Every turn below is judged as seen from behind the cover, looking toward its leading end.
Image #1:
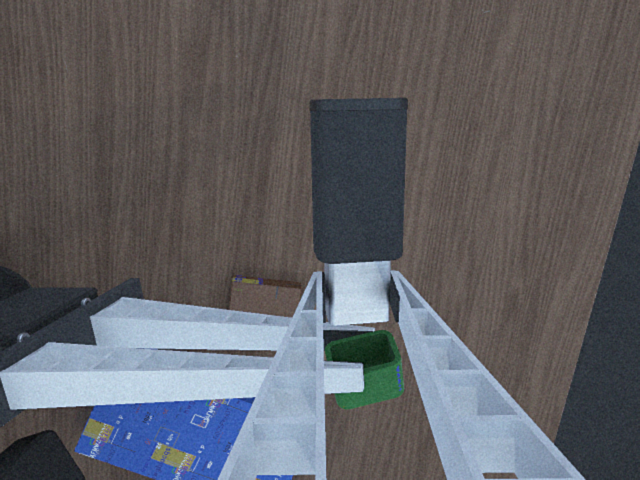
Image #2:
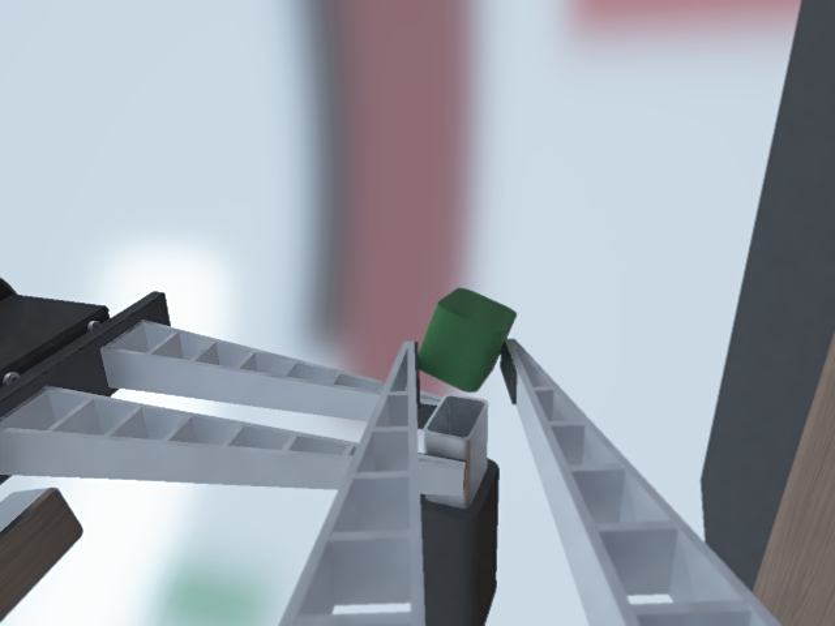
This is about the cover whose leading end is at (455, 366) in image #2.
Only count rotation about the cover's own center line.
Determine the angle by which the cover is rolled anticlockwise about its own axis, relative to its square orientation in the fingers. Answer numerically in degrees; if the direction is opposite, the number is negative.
-21.6
